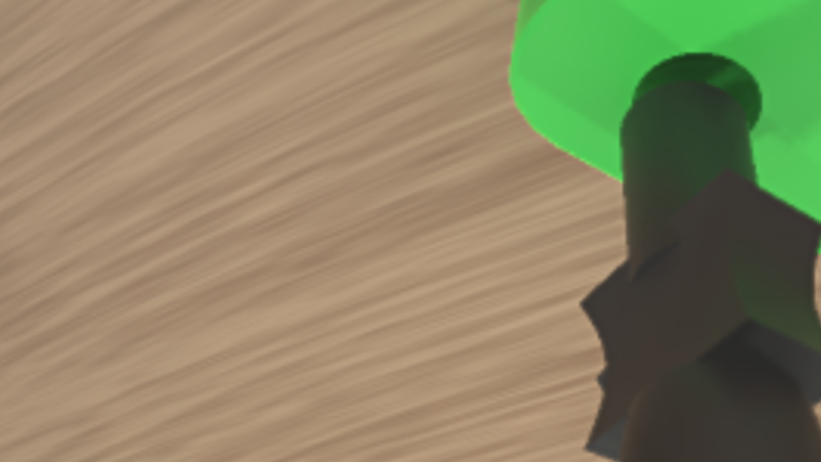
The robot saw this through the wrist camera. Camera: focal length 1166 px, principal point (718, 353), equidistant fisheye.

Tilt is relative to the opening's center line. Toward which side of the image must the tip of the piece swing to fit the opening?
Right

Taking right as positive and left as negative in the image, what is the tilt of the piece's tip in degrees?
-3°

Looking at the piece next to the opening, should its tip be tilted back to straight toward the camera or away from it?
Its tip should be tilted back away from the camera.

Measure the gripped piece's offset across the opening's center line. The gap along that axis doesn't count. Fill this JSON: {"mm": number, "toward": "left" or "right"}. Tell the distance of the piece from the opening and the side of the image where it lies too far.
{"mm": 1.6, "toward": "left"}

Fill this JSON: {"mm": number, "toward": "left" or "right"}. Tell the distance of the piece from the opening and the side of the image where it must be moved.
{"mm": 1.6, "toward": "right"}

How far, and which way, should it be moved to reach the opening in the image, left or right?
1.6 mm right

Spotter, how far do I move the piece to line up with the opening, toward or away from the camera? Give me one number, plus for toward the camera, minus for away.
+1.7 mm
